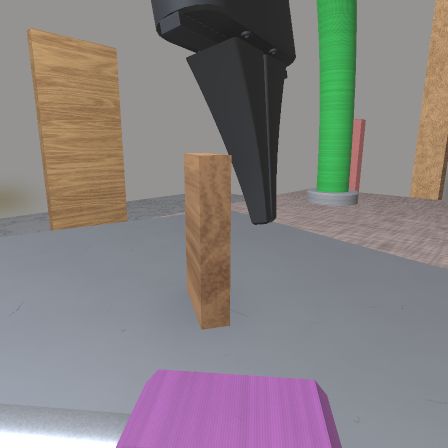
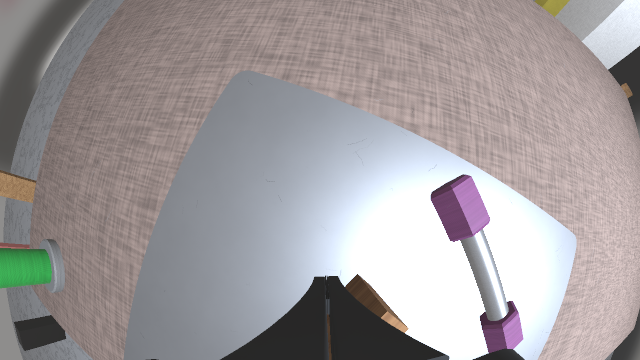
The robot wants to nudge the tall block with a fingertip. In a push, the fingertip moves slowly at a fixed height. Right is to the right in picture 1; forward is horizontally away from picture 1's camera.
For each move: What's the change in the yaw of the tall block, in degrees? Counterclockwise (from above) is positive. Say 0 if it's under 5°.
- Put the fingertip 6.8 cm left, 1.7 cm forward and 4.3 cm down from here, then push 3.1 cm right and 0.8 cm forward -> -30
